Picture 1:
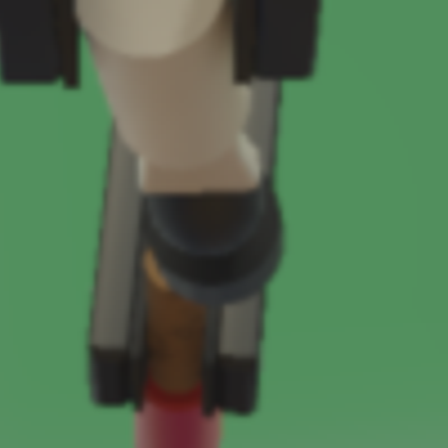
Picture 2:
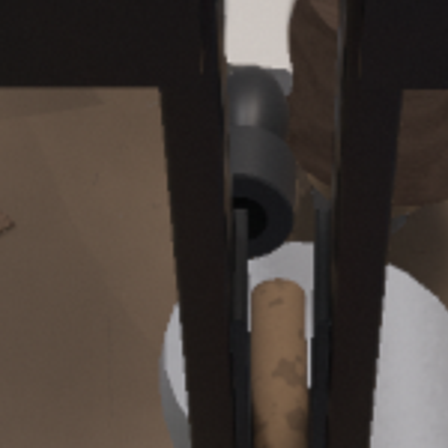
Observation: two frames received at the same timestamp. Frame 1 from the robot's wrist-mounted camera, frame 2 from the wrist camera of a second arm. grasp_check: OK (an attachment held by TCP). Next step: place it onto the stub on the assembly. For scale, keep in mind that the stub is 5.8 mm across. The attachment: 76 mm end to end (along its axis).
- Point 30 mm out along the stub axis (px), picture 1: [175, 132]

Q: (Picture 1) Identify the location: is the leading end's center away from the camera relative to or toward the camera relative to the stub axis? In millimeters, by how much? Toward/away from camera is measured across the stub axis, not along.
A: Toward, 3.3 mm
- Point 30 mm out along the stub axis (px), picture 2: [273, 92]
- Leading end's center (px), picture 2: [239, 219]
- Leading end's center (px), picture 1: [218, 240]
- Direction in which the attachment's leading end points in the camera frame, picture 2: [-0.05, 0.74, -0.67]
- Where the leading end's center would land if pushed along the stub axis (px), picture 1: [216, 294]

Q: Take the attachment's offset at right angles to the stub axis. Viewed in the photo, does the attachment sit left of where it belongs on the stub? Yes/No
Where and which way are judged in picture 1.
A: No
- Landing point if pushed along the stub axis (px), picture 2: [240, 316]
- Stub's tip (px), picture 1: [176, 261]

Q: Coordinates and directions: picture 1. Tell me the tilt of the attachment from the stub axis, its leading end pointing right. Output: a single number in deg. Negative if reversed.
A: 3.9

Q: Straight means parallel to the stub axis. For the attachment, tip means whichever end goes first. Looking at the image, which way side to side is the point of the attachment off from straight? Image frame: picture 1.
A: Right
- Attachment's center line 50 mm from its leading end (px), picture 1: [177, 90]
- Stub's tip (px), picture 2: [277, 296]

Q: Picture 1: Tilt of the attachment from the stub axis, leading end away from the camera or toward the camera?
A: Away

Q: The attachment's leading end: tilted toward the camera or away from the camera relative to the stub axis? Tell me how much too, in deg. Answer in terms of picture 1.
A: Away, 8.7°

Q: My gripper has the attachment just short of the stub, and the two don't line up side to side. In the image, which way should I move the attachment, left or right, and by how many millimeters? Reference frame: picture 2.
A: Right, 4.0 mm
